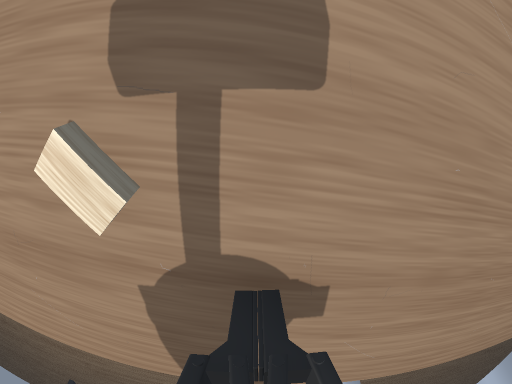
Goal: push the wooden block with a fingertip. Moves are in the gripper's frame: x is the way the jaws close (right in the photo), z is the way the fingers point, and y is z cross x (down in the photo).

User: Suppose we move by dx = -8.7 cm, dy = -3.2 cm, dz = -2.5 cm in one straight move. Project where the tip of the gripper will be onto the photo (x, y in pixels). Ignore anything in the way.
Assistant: (46, 285)

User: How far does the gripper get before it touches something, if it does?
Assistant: All the way
